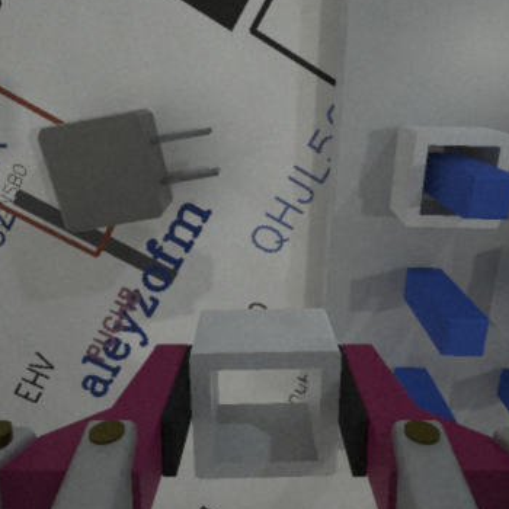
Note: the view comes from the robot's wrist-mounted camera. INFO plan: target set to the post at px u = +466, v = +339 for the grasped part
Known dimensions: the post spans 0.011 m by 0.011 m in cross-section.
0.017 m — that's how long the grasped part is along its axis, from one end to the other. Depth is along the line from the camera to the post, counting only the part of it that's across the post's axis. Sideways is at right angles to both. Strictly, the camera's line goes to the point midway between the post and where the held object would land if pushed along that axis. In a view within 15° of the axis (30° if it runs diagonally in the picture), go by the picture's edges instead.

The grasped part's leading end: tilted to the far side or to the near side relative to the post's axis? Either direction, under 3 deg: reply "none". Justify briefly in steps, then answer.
Leading end at [263, 364]
10 mm back along its center line: [264, 393]
If it were straight, that would be at [263, 395]
The difference has a component of 1.1 px to the near side
At about 4.42 px/mm, that's 1.1 / 4.42 = 0.2 mm
Its tail end leans asin(0.2 / 10) = 1° that way, so its leading end points to the far side
Answer: none

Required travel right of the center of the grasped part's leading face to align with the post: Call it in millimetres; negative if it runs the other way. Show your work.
Leading end at [263, 364], post at [466, 339]
Gap along the axis ≈ 18.0 mm
Pushed straight on, it lands at [262, 321]
Its miss has a component of 181.1 px left
Scale that way ≈ 3.89 px/mm
Offset = 181.1 / 3.89 = 46.6 mm
Answer: 46.6

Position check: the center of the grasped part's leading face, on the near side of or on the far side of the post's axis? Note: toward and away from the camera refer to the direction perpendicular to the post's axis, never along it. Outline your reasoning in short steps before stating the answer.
Leading end at [263, 364], post at [466, 339]
Gap along the axis ≈ 18.0 mm
Pushed straight on, it lands at [262, 321]
Its miss has a component of 90.1 px to the near side
Scale that way ≈ 3.39 px/mm
Offset = 90.1 / 3.39 = 26.6 mm
Answer: near side

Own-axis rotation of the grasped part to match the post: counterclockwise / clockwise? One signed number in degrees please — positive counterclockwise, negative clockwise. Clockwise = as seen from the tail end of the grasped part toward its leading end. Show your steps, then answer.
Across its leading end, its midline runs from [201, 365] to [324, 363]
Matched to the post, that would run from [201, 364] to [324, 364]
So it's rolled about 1° counterclockwise
Answer: -1

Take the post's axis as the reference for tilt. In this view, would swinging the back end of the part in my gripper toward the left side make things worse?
No
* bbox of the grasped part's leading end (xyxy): [199, 307, 326, 418]
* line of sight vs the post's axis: 40 deg
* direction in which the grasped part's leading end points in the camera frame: [-0.03, -0.25, 0.97]
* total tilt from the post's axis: 2 deg
